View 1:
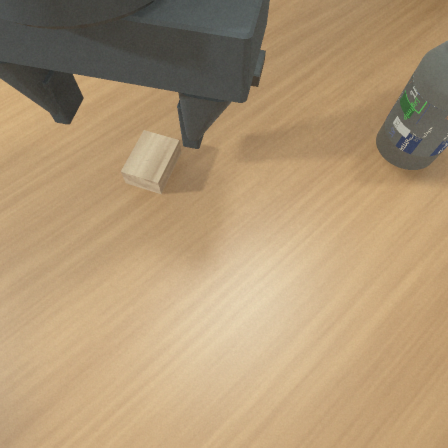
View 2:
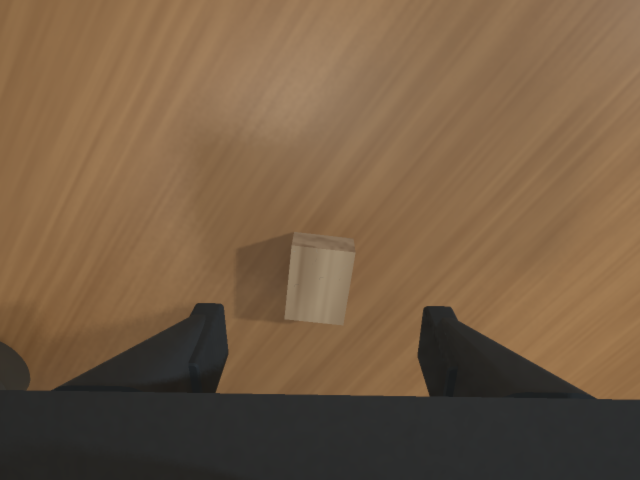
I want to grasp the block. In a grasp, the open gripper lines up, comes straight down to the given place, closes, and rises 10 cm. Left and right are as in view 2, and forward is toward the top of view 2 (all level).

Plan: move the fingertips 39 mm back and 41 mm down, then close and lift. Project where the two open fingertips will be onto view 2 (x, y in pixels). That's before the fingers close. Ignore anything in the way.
(254, 347) and (391, 348)

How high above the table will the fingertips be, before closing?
9 mm

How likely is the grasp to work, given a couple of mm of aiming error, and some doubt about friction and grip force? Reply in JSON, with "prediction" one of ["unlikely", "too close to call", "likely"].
{"prediction": "unlikely"}

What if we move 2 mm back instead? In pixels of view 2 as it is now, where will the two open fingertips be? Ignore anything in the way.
(227, 333) and (419, 336)

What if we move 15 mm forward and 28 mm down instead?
(239, 249) and (407, 251)

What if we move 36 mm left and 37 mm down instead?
(158, 272) and (311, 274)
